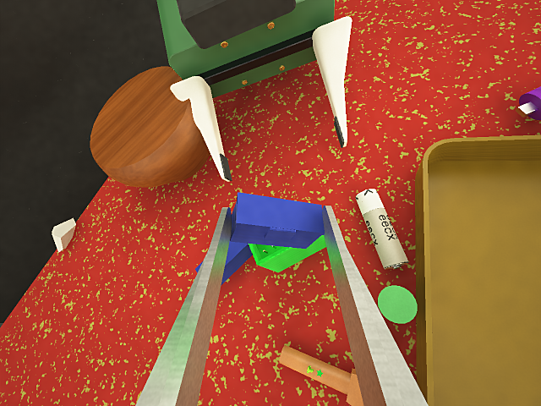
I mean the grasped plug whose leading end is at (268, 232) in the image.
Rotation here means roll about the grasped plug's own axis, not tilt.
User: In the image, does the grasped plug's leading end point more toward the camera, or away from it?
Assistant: Away
